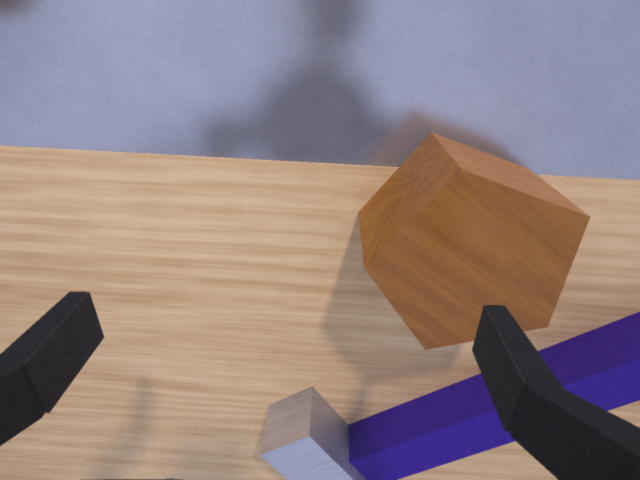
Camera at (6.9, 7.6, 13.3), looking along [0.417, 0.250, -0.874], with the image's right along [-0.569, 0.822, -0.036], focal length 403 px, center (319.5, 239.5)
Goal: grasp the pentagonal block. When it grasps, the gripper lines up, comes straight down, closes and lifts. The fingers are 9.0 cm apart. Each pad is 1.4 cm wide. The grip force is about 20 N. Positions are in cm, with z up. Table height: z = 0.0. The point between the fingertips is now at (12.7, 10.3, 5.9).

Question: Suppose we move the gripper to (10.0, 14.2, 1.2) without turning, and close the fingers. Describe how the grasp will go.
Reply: It's held firmly, and lifts cleanly.
